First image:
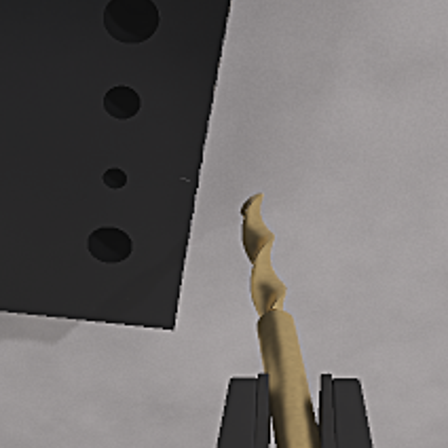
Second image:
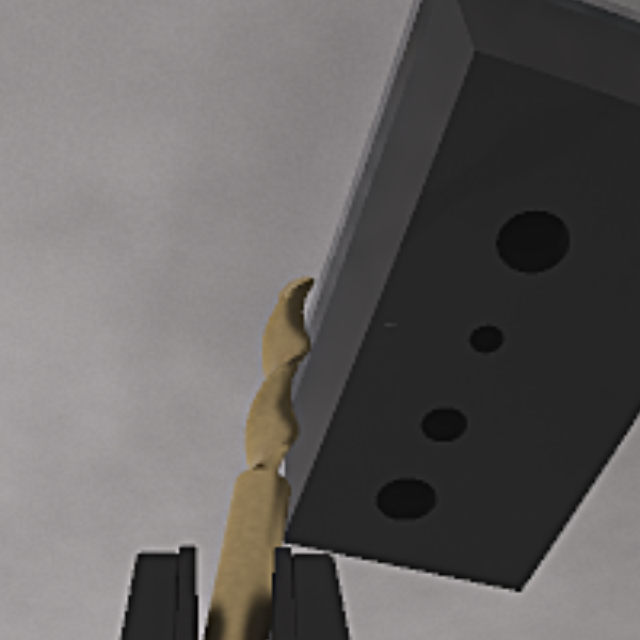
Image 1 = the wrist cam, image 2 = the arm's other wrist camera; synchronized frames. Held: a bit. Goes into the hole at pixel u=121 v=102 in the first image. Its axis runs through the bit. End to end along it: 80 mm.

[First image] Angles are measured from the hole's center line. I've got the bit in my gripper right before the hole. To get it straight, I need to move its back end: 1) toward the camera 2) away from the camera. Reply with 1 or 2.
2

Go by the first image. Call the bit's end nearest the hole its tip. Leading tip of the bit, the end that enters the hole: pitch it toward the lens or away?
Toward the lens

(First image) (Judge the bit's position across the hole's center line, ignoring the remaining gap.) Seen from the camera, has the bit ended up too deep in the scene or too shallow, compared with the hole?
Too deep

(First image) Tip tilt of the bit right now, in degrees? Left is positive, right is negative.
+4°

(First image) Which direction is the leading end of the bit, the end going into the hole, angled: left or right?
left

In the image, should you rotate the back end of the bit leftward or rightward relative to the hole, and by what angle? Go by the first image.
Leftward, 4°

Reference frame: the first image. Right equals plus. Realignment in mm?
-33.0 mm

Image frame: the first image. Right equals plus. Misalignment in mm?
33.0 mm
